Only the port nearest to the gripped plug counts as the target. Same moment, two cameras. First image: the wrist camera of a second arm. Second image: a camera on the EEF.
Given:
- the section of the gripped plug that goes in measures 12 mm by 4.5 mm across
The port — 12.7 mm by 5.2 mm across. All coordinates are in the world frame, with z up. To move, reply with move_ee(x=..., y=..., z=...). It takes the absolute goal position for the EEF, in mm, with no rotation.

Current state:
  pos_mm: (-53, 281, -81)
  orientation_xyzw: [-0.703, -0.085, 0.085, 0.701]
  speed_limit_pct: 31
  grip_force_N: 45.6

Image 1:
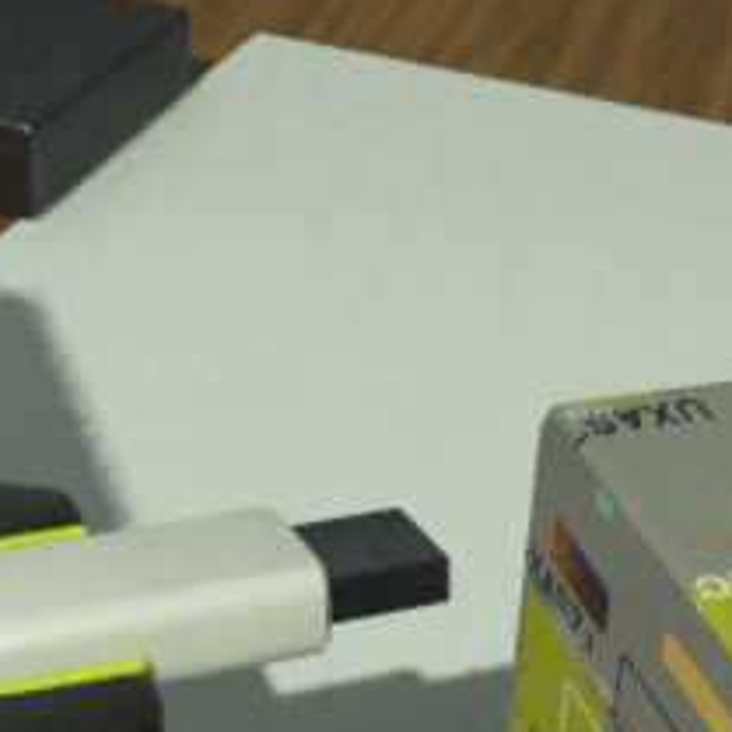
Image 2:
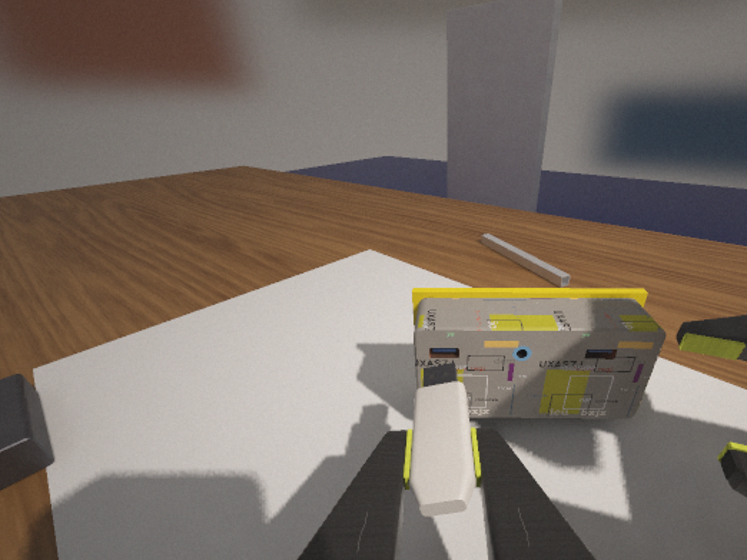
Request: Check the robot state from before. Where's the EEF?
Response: (-53, 281, -81)
